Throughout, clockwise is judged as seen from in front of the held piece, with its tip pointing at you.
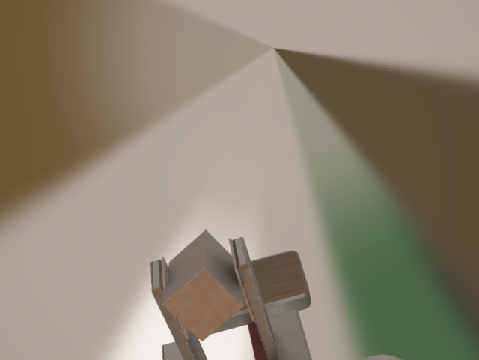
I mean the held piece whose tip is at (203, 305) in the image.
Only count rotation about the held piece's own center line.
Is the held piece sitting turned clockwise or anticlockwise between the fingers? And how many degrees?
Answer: Anticlockwise, 27°
